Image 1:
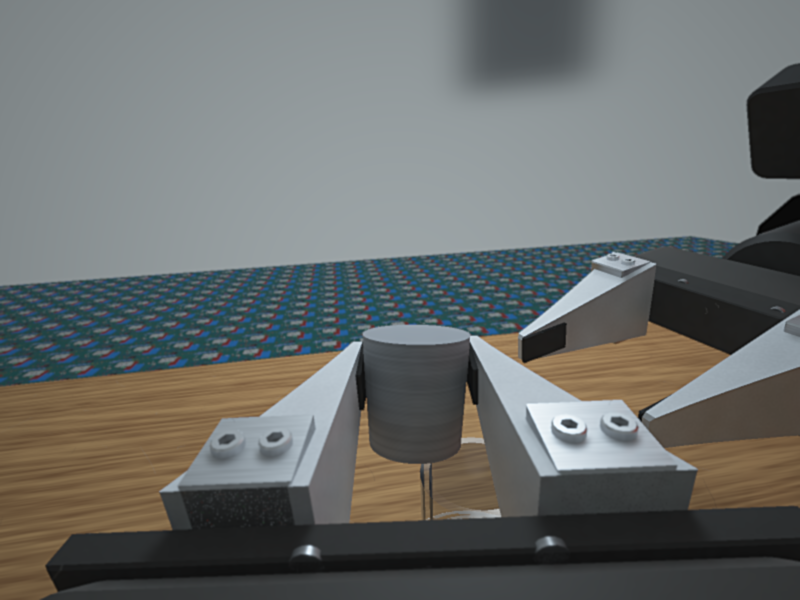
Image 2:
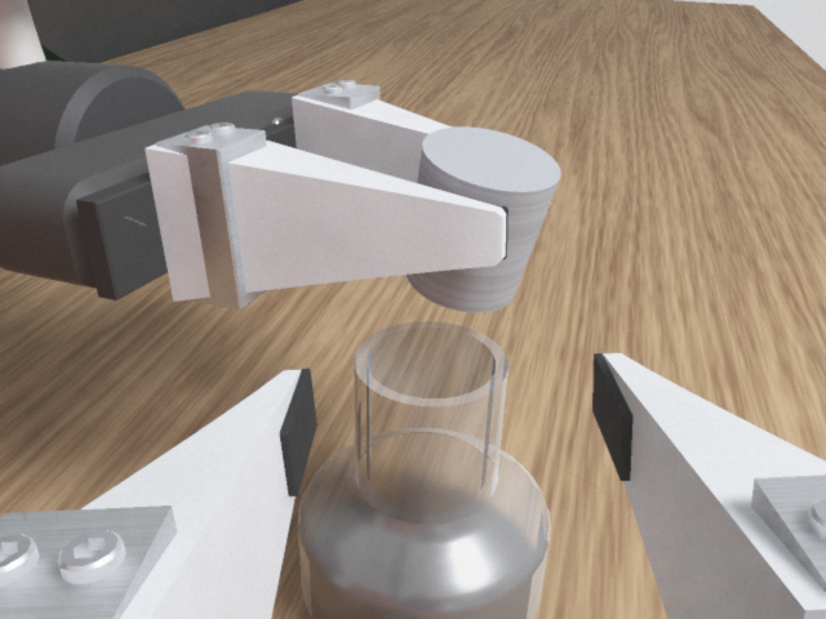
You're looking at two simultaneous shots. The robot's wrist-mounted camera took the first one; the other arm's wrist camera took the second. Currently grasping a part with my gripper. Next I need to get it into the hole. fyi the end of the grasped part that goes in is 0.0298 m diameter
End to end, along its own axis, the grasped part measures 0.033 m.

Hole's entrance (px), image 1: (477, 472)
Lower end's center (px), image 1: (415, 441)
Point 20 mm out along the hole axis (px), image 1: (478, 416)
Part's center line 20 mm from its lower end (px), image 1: (415, 377)
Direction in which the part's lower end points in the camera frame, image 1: [-0.01, 0.99, 0.10]
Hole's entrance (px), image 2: (431, 360)
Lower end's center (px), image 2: (460, 278)
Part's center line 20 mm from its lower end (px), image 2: (478, 208)
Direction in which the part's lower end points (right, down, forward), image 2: [-0.18, 0.81, 0.56]
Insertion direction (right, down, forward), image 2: [-0.03, 0.88, 0.47]
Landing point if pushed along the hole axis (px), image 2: (458, 322)
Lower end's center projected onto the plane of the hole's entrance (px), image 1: (416, 476)

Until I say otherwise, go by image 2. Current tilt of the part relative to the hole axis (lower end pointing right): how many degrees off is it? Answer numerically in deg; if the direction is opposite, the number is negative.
-9

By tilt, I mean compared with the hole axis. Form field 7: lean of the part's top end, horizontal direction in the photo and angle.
Right, 9°

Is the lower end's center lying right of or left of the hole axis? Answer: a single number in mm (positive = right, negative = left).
6.1

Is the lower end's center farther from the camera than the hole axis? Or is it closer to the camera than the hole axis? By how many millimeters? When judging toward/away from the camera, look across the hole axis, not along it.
18.2 mm farther

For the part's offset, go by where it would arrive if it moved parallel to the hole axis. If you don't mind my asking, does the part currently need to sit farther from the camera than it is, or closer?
closer

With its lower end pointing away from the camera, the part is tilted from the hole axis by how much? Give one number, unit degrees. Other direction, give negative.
6

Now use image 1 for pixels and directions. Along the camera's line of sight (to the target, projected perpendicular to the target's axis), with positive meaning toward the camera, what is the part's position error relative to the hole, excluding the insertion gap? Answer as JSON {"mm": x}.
{"mm": 2.5}

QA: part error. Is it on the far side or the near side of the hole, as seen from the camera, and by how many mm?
Near side, 2.5 mm

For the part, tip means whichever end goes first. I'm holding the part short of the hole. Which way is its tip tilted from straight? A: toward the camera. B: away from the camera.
A

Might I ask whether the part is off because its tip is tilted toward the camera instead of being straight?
Yes

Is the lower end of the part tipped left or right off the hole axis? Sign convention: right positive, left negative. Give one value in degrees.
-2
